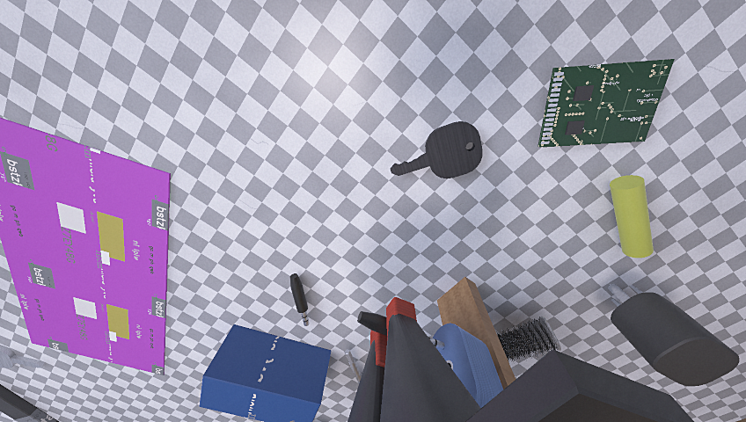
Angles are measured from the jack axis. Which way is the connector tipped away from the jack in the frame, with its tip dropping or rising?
rising
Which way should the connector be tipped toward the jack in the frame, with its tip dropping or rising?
dropping
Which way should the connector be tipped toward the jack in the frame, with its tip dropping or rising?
dropping
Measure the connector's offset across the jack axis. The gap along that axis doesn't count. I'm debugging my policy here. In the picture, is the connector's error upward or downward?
Upward
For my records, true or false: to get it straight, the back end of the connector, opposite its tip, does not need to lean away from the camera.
True
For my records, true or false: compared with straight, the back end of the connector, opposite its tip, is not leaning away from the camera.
False
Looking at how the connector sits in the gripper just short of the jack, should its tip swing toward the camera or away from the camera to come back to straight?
Its tip should swing 6° away from the camera.
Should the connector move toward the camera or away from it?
toward
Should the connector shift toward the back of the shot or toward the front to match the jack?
Toward the front
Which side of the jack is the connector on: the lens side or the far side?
the far side
